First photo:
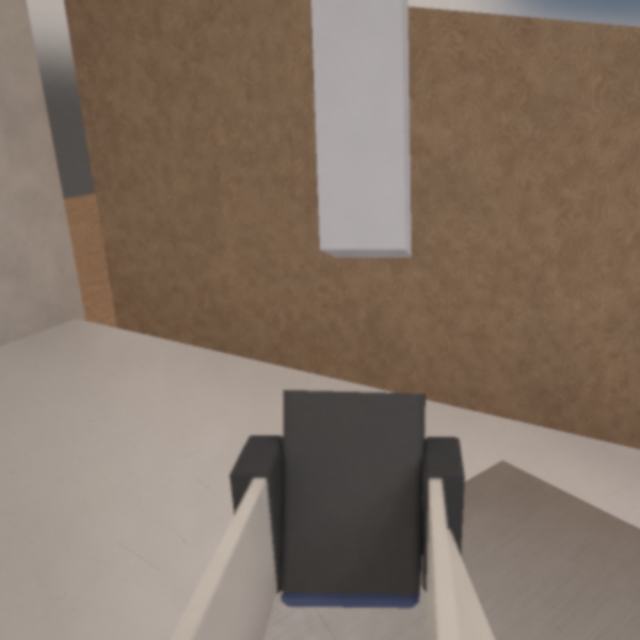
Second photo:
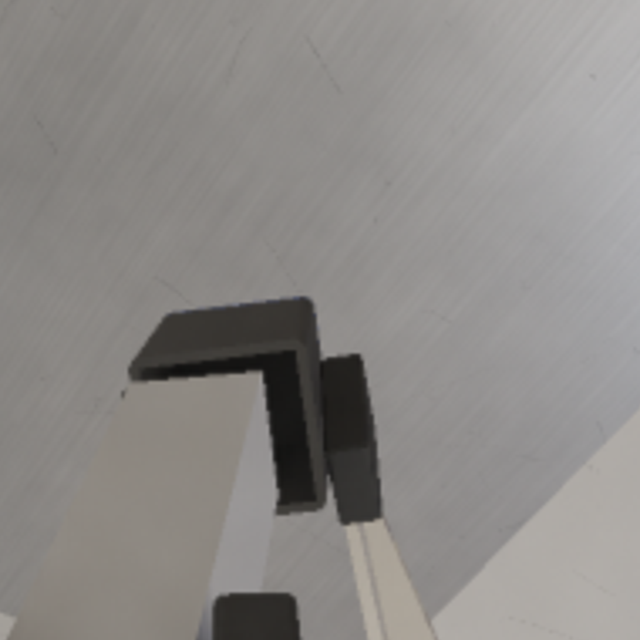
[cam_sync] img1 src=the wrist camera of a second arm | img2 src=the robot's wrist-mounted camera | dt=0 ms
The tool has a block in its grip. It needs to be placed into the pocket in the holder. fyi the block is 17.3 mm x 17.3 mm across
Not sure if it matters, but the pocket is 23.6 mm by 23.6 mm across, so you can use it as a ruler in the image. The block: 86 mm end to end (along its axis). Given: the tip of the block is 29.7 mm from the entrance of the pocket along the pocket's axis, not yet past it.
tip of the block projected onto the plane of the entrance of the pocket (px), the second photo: (224, 391)
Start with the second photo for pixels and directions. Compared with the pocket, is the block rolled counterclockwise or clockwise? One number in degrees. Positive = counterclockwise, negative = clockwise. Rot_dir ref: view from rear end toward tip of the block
-1.7
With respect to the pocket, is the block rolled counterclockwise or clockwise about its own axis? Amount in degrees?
1.7° clockwise
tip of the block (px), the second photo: (204, 439)
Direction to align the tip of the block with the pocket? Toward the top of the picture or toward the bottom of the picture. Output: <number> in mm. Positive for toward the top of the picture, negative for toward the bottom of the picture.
-7
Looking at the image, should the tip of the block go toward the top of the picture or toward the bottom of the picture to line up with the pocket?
down
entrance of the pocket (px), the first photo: (360, 391)
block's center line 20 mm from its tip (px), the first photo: (366, 155)
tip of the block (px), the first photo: (368, 253)
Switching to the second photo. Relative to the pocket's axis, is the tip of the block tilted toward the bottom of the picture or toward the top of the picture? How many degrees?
6.5° up
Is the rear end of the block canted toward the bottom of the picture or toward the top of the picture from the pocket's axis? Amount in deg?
6.5° down
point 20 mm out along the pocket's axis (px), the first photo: (362, 294)
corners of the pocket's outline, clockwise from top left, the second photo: (138, 368), (295, 349), (316, 501), (164, 519)
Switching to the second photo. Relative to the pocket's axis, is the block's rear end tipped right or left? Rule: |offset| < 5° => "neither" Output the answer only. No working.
neither
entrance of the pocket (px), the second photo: (228, 435)
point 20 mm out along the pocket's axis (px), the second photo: (217, 470)
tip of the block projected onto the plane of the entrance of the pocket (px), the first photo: (365, 392)
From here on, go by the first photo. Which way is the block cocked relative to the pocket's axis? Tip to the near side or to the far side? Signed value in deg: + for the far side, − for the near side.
6.1
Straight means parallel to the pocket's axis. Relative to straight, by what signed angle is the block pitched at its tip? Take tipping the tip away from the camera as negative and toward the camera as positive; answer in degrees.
-6.1°
